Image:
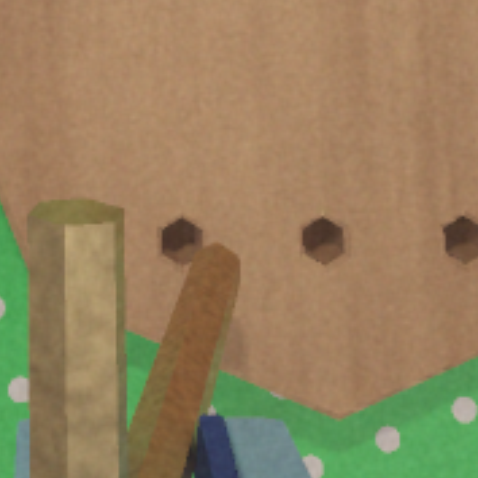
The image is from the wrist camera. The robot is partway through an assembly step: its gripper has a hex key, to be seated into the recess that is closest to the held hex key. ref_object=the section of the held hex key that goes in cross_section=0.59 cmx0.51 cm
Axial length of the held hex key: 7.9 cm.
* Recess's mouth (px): (183, 243)
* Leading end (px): (218, 266)
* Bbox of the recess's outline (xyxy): [162, 220, 204, 266]
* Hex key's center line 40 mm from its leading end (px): (170, 418)
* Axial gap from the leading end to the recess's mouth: 14.0 mm
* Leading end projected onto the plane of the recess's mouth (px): (195, 231)
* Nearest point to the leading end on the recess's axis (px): (205, 279)
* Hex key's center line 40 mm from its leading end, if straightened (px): (320, 419)
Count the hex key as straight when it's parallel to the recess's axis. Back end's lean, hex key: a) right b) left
b
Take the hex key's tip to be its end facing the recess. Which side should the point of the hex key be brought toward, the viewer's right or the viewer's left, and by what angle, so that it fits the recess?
The viewer's left, 18°
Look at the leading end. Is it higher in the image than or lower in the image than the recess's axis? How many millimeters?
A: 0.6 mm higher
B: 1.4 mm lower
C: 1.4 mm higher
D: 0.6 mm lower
C
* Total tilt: 18°
